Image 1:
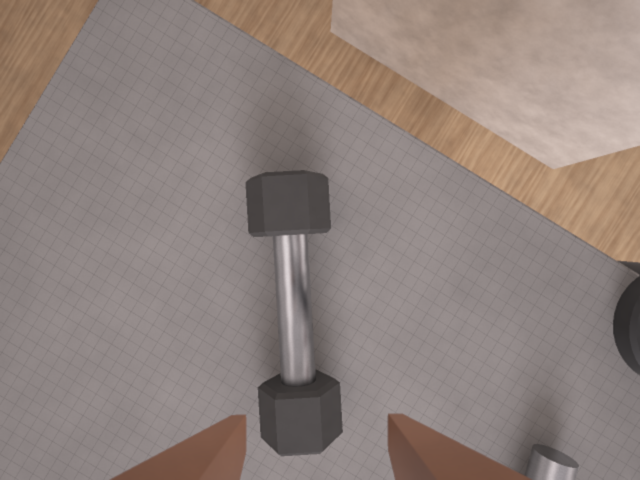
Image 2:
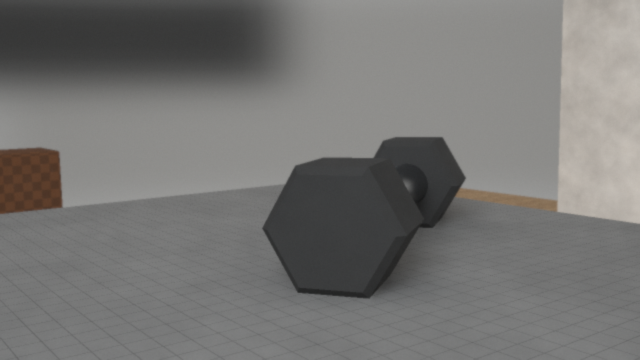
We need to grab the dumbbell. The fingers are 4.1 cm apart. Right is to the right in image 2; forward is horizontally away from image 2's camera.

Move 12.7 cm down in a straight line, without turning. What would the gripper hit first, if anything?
Nothing
